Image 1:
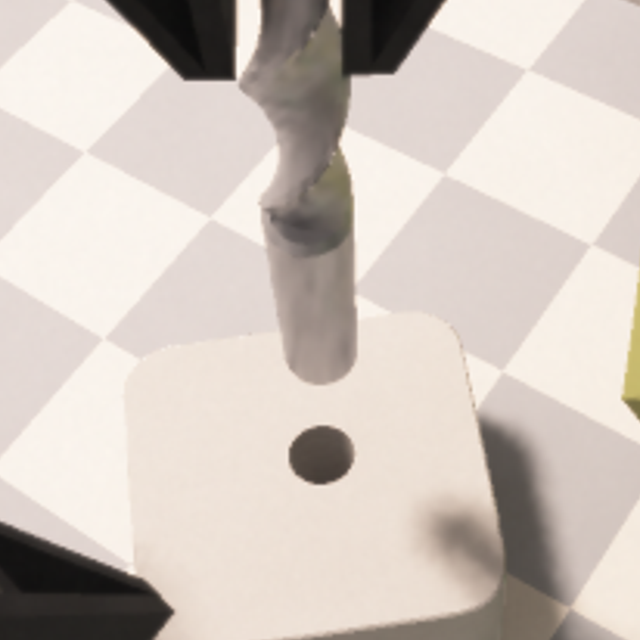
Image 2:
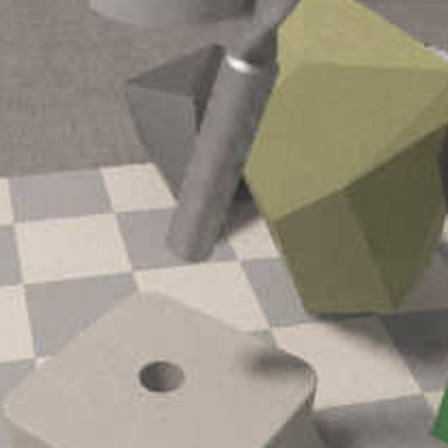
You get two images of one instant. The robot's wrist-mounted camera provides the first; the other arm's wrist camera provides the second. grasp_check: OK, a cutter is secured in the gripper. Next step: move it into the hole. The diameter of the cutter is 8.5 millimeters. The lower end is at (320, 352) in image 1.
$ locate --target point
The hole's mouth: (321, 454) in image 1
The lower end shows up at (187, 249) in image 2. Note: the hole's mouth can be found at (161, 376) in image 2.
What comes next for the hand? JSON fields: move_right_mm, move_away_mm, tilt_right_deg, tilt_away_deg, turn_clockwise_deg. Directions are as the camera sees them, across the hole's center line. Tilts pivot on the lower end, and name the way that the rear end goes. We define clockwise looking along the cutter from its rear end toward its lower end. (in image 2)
{"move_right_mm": -3.8, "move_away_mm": 0.2, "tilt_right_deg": -12, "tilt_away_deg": 7, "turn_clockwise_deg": 0}
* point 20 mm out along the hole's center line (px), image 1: (308, 378)
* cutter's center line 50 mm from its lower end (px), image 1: (302, 160)
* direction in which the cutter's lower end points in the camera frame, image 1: [0.02, 0.36, 0.93]
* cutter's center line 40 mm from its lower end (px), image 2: (254, 54)
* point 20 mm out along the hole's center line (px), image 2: (164, 295)
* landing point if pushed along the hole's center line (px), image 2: (181, 378)
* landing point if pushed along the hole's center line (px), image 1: (339, 474)
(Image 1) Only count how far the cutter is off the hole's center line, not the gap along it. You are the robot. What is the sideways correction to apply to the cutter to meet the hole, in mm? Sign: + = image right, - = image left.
-1.9 mm
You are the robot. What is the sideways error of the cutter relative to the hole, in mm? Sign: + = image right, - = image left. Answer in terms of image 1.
+1.9 mm
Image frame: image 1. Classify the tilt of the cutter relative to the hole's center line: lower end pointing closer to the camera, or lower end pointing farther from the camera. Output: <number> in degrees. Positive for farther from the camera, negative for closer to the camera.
+14
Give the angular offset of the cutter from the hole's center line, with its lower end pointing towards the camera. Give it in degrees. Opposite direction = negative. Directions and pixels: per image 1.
-14
